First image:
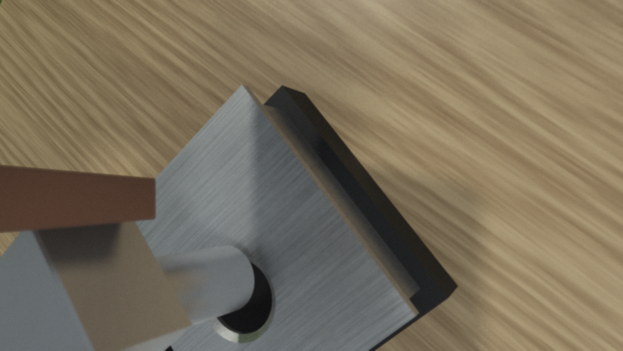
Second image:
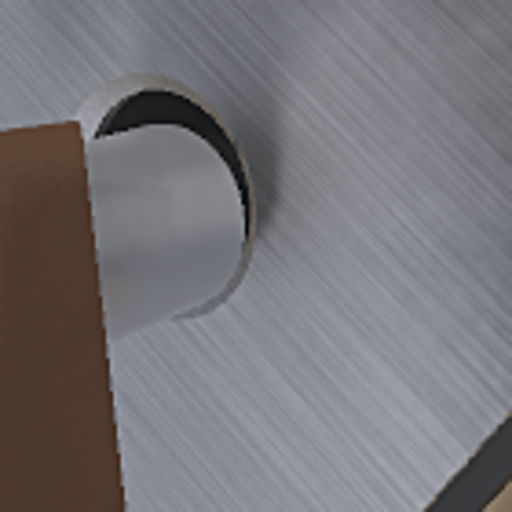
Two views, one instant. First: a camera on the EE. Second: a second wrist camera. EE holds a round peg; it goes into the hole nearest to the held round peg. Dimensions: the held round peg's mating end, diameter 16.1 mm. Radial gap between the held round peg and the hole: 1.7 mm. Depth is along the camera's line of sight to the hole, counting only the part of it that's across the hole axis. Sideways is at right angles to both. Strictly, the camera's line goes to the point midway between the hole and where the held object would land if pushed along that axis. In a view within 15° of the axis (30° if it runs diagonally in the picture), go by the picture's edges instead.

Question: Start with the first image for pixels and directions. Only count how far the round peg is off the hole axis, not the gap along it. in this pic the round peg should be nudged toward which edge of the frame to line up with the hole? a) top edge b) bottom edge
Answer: b

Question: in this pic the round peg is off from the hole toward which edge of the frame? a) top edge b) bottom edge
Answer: a

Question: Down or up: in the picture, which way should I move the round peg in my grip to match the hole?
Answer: down

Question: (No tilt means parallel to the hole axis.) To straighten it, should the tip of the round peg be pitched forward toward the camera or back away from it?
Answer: The tip should be pitched back away from the camera.

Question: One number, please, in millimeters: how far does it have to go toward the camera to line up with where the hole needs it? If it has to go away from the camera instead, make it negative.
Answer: -2.9 mm

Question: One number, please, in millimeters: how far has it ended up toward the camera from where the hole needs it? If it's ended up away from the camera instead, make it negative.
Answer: +2.9 mm

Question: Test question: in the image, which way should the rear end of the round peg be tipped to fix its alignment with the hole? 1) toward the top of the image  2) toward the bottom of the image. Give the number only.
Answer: 2

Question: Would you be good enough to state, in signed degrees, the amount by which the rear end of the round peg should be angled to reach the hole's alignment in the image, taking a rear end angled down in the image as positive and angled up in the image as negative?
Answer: +2°
